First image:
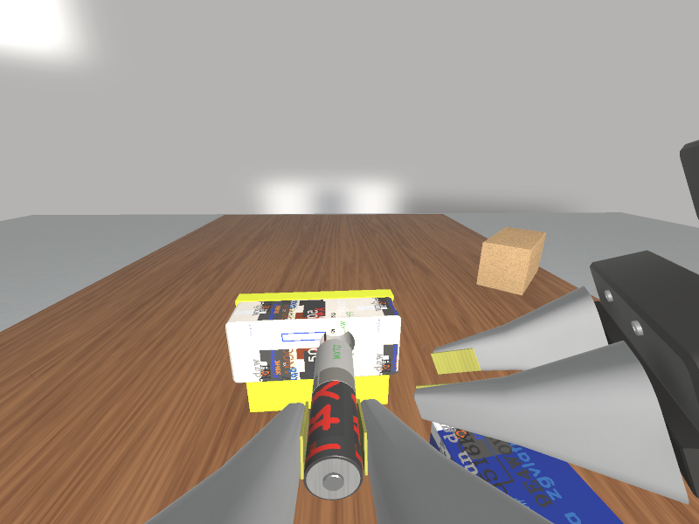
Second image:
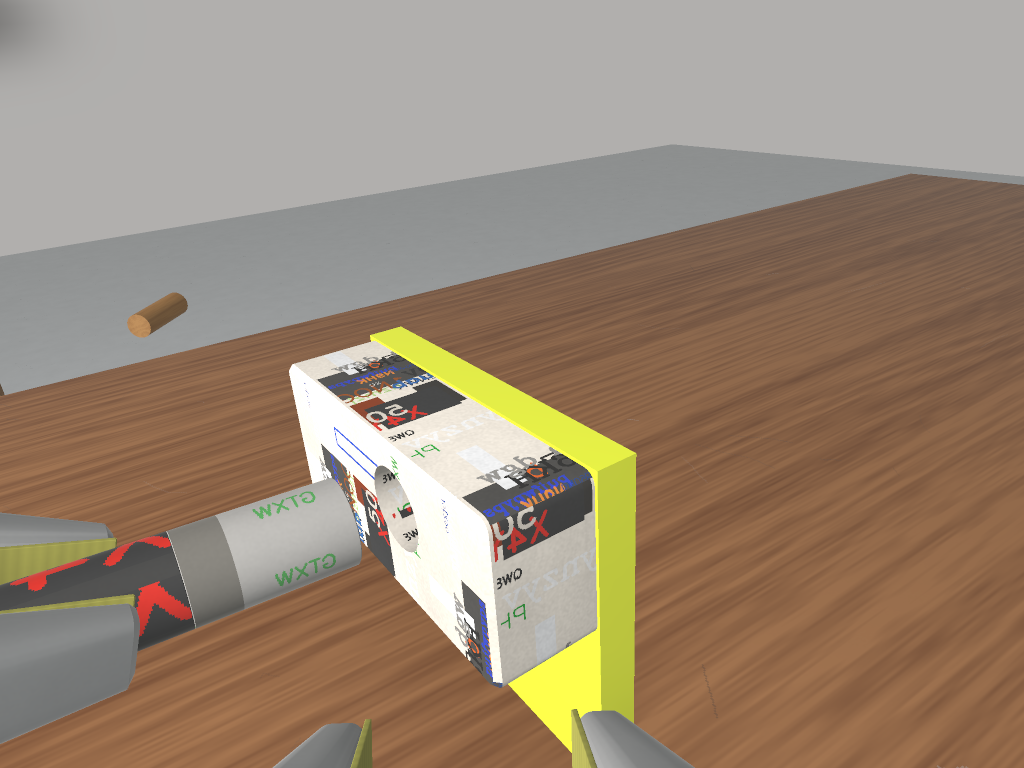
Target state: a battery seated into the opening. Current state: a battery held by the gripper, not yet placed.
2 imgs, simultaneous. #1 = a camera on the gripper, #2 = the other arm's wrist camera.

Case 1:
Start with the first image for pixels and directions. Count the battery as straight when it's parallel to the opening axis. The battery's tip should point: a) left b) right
a
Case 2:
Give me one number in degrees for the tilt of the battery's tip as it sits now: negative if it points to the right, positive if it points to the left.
-2°
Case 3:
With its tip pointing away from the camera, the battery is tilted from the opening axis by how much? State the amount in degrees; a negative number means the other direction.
2
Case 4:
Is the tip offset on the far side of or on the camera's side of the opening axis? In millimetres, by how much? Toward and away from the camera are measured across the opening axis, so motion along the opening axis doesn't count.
0.9 mm to the camera's side
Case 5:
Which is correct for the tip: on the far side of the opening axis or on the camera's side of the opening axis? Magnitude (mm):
0.9 mm to the camera's side
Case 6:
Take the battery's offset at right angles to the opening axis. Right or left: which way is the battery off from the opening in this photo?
It's off to the left.
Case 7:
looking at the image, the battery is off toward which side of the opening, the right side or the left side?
the left side
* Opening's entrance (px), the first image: [337, 343]
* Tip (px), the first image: [334, 354]
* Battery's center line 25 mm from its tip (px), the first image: [334, 388]
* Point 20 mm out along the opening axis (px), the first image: [339, 367]
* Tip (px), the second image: [344, 520]
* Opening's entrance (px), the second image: [395, 508]
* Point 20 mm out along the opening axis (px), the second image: [302, 548]
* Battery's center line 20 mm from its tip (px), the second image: [244, 556]
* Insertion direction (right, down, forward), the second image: [0.81, -0.29, 0.50]
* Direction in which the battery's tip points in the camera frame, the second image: [0.84, -0.25, 0.49]
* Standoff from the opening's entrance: 10.3 mm
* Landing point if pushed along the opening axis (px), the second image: [390, 501]
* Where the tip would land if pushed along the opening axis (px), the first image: [333, 342]
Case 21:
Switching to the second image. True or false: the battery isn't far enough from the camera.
False
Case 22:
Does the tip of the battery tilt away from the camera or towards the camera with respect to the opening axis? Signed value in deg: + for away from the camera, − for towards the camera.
-1
